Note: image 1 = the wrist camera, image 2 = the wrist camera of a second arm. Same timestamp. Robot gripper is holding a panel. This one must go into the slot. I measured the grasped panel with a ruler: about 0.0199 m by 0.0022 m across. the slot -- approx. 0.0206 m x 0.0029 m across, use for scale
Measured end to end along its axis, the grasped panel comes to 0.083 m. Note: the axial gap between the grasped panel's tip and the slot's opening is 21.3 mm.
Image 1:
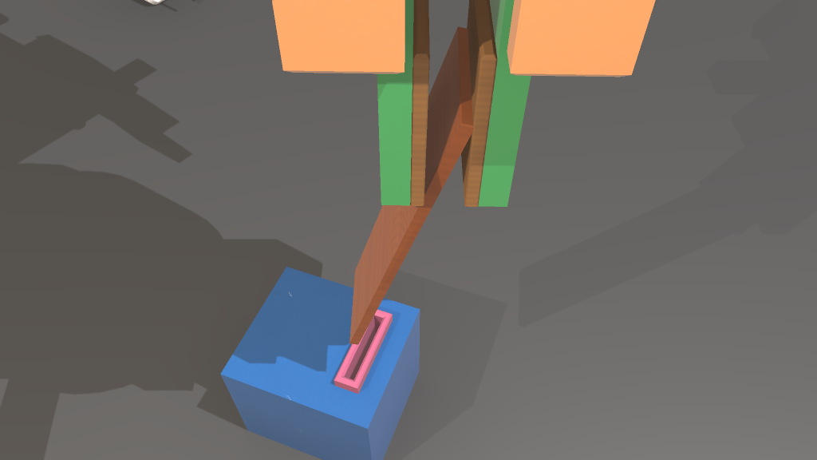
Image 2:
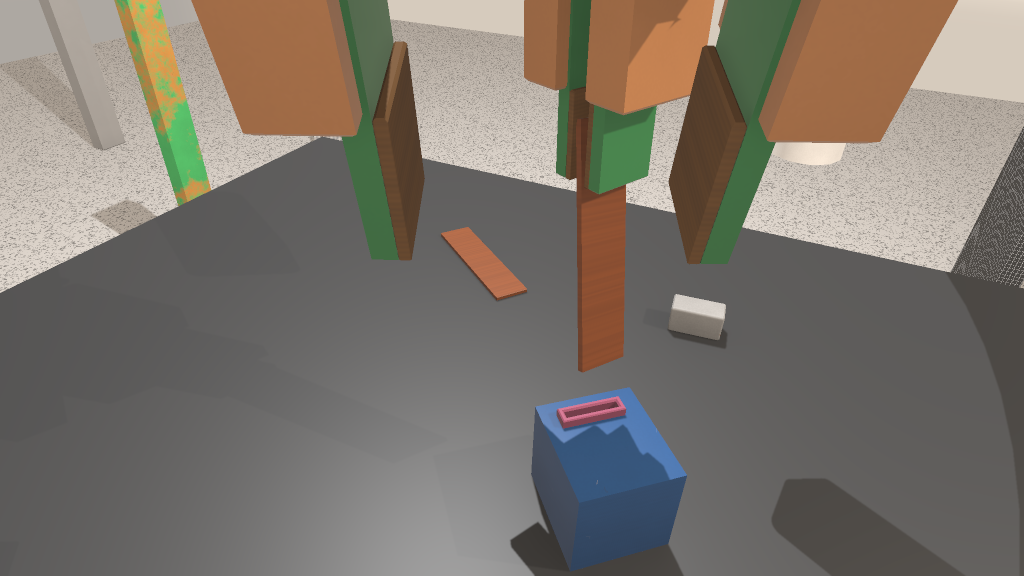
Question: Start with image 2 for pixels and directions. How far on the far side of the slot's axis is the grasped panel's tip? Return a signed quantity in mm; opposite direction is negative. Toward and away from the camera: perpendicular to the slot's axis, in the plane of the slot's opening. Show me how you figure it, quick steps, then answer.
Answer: Image 2: lower end at (601, 363), slot at (591, 408)
Image 1: lower end at (356, 306), slot at (364, 345)
Let g be the gap along the axis, d the offset away from image 2's camera, and s the offset to the right in image 2
s ≈ 1.2 mm
In image 2 it looks 15.5 mm out along the axis: 0.71 g + 0.7 d = 15.5
In image 1 it looks 9.6 mm out along the axis: 0.5 g - 0.73 d - 0.46 s = 9.6
Solving: g = 21.2 mm, d = 0.6 mm
So: 0.6

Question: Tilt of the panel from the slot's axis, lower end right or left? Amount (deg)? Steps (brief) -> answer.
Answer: Lower end at (601, 363)
50 mm back along its center line: (601, 221)
If it were straight, that would be at (618, 238)
The difference has a component of 19.1 px left
At about 3.24 px/mm, that's 19.1 / 3.24 = 5.9 mm
Its tail end leans asin(5.9 / 50) = 7° that way, so its lower end points right
So: 7° right

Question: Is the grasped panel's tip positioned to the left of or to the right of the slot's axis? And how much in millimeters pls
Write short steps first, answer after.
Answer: Lower end at (601, 363), slot at (591, 408)
Gap along the axis ≈ 21.3 mm
Pushed straight in, it lands at (595, 407)
Its miss has a component of 3.4 px right
Scale that way ≈ 2.77 px/mm
Offset = 3.4 / 2.77 = 1.2 mm
So: 1.2 mm right

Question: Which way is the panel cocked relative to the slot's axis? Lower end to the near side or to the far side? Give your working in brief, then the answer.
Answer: If it were straight, the panel would be seen about 49° from end-on
It's seen about 65° from end-on
Its tail end leans 65 - 49 = 16° to the far side, so its lower end points to the near side
So: near side

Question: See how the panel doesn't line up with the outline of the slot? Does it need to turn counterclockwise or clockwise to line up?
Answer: clockwise
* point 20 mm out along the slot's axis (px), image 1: (359, 305)
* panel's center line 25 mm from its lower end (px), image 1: (378, 259)
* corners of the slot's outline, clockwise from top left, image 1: (373, 313), (383, 316), (353, 379), (343, 375)
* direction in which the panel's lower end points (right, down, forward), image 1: [-0.26, 0.51, 0.82]
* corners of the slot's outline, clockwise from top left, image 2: (564, 411), (615, 400), (619, 405), (566, 416)
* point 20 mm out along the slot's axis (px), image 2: (597, 367)
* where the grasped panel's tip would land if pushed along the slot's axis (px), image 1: (361, 349)
